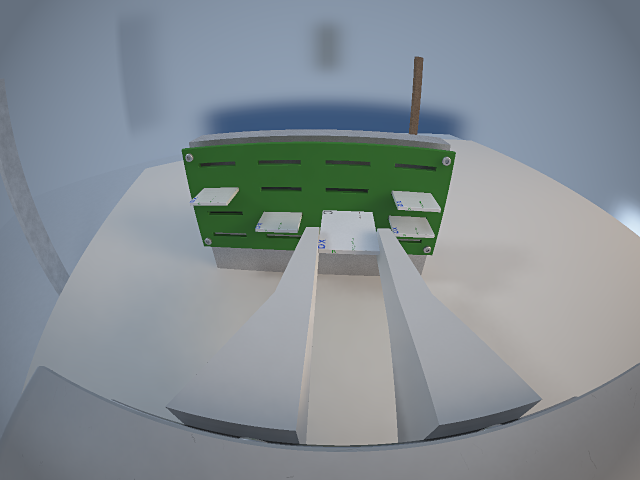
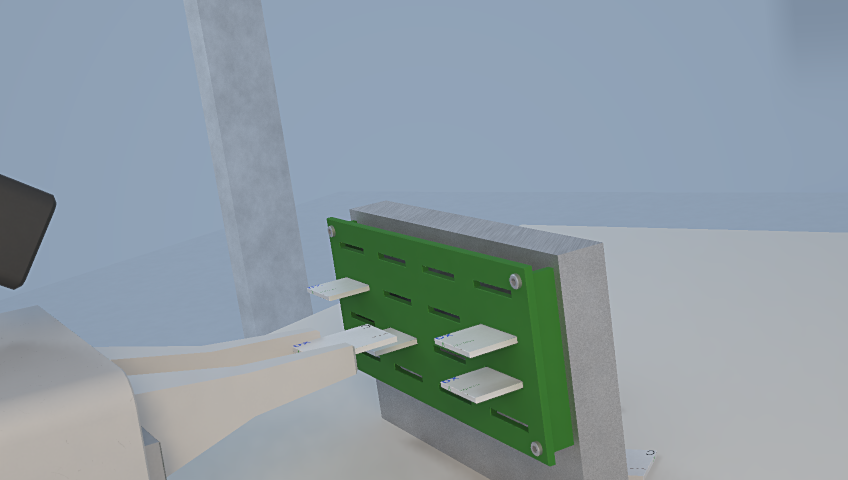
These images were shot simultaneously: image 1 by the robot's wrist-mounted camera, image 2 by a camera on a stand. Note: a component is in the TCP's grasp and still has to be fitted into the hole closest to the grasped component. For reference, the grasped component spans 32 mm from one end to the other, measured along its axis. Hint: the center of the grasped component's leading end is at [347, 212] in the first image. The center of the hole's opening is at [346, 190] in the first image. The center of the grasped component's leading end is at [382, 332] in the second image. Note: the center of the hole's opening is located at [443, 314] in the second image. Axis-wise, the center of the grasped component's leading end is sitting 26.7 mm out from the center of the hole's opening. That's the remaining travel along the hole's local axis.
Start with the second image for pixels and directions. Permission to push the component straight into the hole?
Yes. It's lined up and straight, so slide it straight in.
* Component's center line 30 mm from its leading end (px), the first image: [348, 249]
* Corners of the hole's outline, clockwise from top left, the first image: [325, 188], [368, 189], [367, 193], [325, 192]
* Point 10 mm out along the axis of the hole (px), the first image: [347, 198]
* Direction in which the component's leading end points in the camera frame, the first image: [0.07, -0.56, 0.83]
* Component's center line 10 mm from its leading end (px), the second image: [358, 339]
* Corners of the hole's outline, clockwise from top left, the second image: [427, 305], [459, 316], [460, 323], [428, 312]
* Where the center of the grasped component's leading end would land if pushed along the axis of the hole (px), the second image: [443, 314]
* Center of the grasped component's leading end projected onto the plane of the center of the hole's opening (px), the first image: [346, 190]
